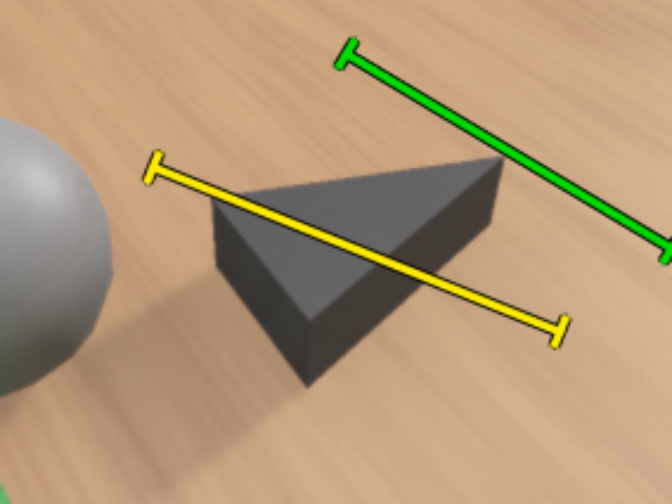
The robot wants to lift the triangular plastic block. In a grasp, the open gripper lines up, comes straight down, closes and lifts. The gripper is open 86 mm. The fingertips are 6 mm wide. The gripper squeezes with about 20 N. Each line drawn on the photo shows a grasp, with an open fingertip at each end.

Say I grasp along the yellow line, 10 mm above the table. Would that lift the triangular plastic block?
Yes.
